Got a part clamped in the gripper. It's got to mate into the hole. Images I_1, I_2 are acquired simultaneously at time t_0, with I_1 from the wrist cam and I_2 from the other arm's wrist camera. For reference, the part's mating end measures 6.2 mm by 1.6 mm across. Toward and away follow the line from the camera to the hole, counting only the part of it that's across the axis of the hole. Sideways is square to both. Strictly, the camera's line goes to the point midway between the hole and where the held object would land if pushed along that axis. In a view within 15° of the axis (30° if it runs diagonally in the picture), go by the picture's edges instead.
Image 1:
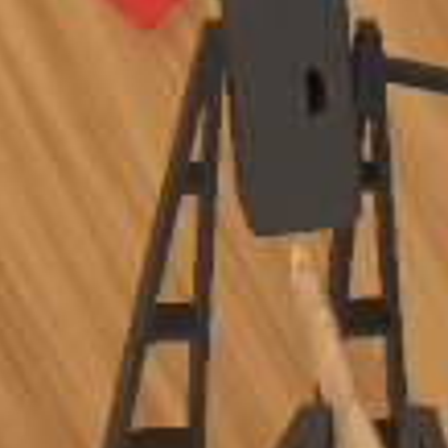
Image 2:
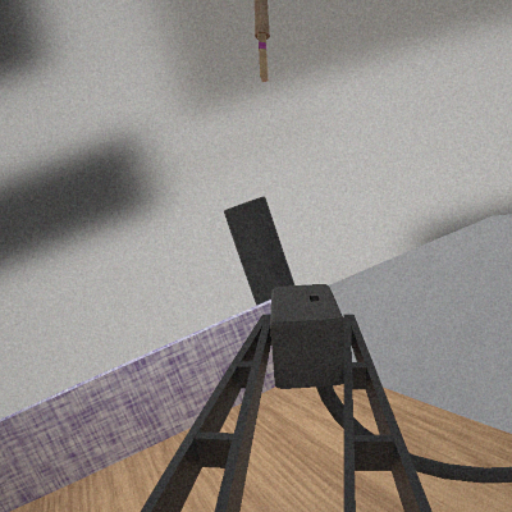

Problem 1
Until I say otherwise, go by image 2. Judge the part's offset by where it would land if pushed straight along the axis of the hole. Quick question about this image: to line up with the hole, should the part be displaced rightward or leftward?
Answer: It should be displaced rightward.
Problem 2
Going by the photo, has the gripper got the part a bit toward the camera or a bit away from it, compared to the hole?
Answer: A bit toward the camera, 5.6 mm.
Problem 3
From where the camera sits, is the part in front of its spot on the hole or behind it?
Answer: in front
